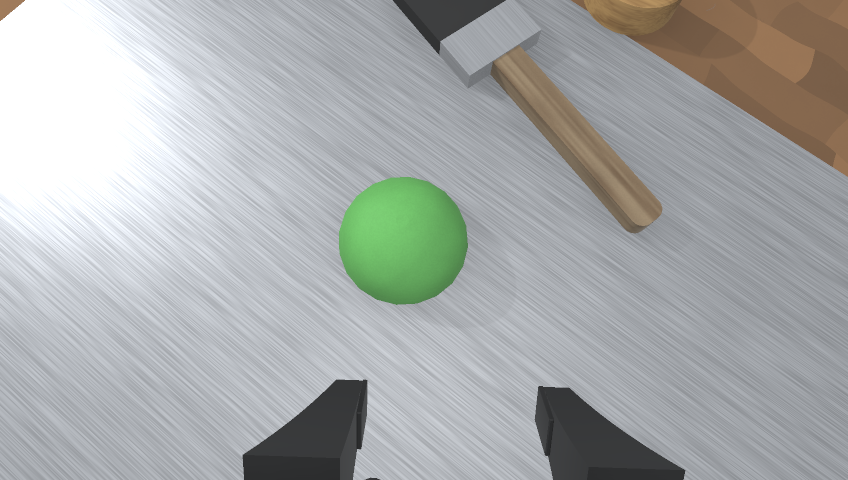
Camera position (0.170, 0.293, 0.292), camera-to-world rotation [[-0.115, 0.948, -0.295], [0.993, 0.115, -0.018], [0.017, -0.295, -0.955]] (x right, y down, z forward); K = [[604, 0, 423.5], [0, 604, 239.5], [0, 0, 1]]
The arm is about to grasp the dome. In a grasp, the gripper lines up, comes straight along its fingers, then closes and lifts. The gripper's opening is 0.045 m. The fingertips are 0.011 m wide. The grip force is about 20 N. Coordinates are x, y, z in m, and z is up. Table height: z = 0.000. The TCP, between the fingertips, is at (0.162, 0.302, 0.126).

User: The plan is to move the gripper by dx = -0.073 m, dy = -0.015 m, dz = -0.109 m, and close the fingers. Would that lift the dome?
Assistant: No

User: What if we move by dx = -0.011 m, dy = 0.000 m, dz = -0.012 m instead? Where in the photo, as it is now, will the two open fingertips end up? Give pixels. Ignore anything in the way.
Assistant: (375, 359) and (530, 364)

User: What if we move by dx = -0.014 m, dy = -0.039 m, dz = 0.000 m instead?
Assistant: (231, 328) and (395, 334)
